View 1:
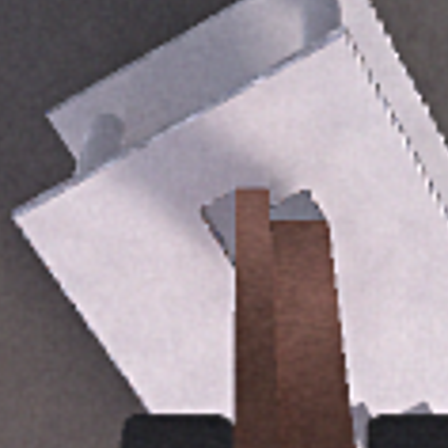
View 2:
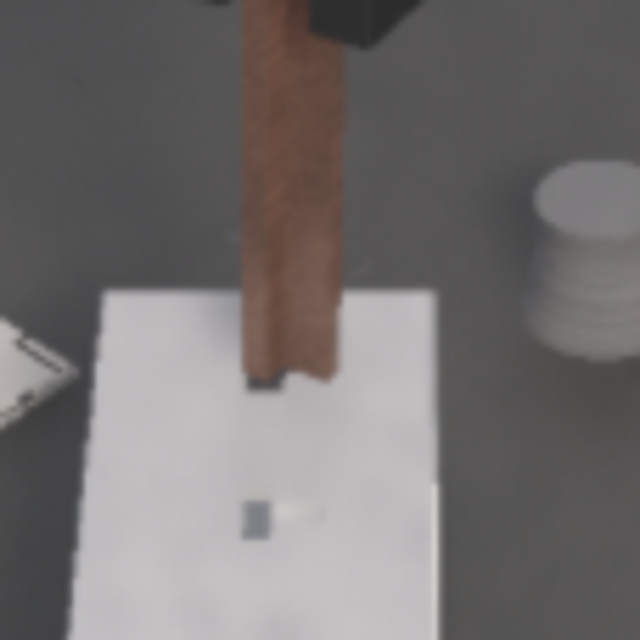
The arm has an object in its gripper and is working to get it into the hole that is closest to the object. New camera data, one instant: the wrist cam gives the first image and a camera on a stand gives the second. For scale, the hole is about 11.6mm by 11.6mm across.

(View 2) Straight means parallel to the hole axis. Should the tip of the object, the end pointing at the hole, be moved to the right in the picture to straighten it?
Yes
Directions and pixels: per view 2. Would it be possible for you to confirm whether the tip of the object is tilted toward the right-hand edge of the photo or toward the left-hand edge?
It is tilted toward the left-hand edge.
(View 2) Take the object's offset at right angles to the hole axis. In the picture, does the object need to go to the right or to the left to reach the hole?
It needs to go to the left.
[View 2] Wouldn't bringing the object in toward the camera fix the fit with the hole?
No
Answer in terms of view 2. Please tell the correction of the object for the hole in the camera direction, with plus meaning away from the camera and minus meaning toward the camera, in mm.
+0.9 mm
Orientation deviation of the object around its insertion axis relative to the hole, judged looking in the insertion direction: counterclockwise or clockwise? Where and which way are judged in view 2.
clockwise
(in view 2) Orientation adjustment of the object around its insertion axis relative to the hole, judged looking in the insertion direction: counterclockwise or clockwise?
counterclockwise
